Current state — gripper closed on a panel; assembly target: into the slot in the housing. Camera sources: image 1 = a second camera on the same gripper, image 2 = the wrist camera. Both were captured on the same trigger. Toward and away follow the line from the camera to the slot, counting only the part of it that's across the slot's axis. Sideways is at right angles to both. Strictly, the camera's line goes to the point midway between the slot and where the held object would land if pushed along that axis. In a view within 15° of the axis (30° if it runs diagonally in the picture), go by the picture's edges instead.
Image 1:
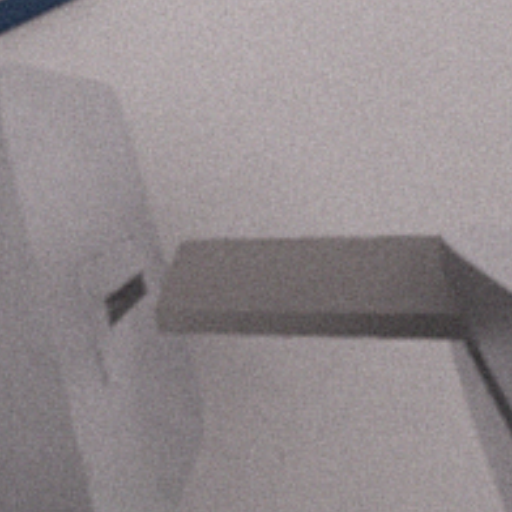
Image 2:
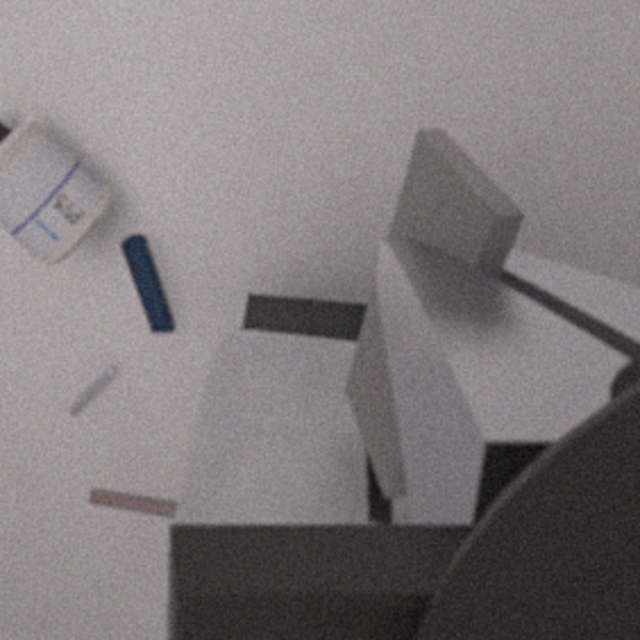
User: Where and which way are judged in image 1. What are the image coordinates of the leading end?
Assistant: (169, 281)
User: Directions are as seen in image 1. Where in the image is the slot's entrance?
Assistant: (128, 297)
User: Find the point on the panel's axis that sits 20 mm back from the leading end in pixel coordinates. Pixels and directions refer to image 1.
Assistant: (293, 282)
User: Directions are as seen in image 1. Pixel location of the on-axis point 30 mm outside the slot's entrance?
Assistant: (305, 257)
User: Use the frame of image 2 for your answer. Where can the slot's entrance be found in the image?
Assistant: (377, 465)
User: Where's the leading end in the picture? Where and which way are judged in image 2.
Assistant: (372, 439)
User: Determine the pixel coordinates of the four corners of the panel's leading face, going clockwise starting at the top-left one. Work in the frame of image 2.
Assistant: (344, 390), (362, 390), (406, 498), (384, 498)
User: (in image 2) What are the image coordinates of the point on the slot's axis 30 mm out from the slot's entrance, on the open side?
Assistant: (375, 362)
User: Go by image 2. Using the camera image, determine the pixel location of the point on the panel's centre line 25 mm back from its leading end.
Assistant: (400, 358)
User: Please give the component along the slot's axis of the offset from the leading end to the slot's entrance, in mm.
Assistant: 8
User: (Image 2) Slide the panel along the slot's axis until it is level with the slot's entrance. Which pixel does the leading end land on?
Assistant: (373, 464)
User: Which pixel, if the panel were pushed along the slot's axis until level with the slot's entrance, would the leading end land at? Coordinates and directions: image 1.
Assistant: (127, 291)
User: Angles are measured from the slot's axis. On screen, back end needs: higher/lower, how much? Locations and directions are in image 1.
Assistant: Higher, 12°
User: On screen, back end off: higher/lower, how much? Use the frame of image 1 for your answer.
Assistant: Lower, 12°
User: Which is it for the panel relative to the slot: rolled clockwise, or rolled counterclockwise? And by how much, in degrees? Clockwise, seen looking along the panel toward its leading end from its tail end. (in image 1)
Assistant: 19° counterclockwise
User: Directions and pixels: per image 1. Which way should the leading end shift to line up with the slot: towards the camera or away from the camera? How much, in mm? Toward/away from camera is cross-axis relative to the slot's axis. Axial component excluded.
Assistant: 0 mm
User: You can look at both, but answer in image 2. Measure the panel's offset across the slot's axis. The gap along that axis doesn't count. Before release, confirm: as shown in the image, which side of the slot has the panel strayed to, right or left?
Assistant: Left
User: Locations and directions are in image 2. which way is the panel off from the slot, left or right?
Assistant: left
